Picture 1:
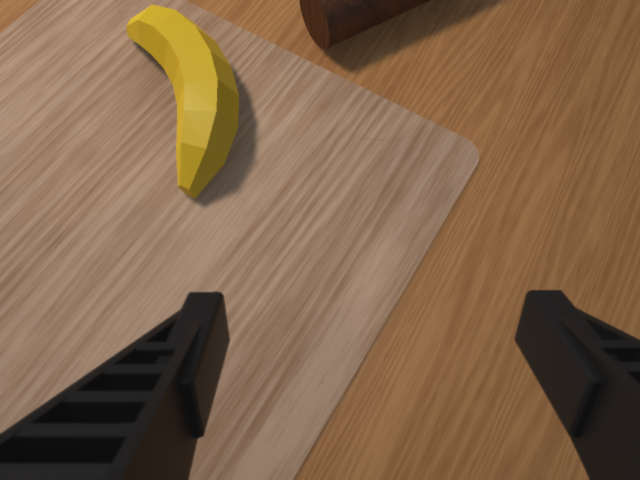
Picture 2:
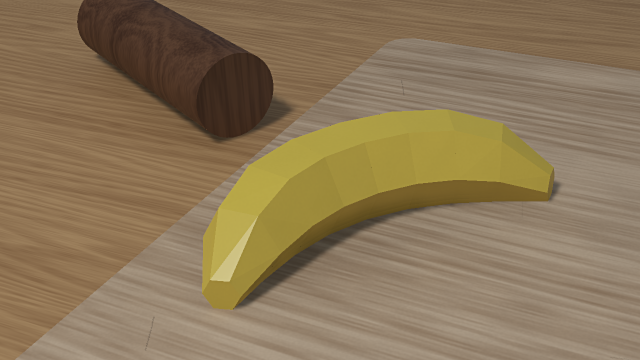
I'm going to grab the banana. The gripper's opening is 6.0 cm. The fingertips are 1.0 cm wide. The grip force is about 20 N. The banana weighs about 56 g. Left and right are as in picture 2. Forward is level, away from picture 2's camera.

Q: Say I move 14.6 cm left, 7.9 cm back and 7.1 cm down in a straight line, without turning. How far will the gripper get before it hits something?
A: All the way
